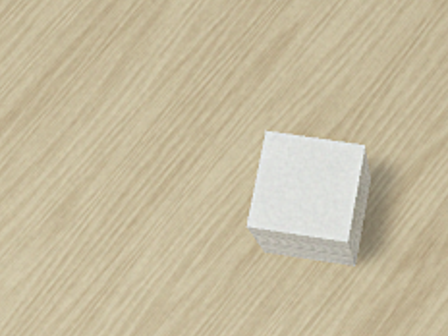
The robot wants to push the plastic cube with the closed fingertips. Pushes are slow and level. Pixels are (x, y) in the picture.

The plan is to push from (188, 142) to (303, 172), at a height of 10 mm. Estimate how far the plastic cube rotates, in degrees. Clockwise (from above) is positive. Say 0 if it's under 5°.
22
